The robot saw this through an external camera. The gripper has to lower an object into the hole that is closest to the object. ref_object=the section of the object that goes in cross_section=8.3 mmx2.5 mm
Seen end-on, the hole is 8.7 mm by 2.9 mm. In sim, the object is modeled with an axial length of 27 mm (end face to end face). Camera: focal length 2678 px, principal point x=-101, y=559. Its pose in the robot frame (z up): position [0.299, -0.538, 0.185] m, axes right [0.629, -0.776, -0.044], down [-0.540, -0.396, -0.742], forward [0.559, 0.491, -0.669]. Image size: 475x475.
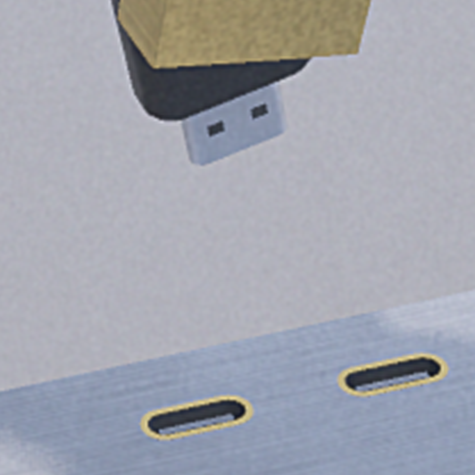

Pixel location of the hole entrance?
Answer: x=196, y=417
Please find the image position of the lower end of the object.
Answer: x=238, y=143
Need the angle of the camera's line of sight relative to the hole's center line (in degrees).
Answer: 51
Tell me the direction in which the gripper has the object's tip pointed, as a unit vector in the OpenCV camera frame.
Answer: [0.25, 0.64, 0.72]
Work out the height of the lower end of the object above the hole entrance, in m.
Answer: 0.0260
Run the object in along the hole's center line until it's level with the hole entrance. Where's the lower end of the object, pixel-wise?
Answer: x=226, y=400
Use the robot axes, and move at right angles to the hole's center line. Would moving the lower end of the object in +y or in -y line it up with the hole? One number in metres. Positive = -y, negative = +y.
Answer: -0.0007
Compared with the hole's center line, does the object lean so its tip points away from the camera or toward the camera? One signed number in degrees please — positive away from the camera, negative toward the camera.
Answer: 8
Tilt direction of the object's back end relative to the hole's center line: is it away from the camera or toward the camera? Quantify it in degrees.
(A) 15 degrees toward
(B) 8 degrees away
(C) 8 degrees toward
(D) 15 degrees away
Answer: C
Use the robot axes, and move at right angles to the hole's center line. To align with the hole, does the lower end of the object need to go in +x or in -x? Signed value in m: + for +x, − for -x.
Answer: -0.0034
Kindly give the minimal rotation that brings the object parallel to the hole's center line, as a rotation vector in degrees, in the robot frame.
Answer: [6, 12, 0]
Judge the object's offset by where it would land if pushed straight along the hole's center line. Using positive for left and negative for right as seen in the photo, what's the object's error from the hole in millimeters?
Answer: -2.4 mm
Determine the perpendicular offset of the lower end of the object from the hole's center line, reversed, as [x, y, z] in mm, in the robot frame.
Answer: [-3.4, 0.7, 0.0]
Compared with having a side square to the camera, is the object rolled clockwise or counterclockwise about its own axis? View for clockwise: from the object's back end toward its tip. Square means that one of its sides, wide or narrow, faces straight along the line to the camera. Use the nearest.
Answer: counterclockwise
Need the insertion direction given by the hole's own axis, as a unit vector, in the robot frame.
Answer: [0.00, 0.00, -1.00]
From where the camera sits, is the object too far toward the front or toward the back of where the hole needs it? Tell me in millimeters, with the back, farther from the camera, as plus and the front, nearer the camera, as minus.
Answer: +2.5 mm
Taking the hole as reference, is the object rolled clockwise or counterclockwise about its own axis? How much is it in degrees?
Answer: 0 degrees
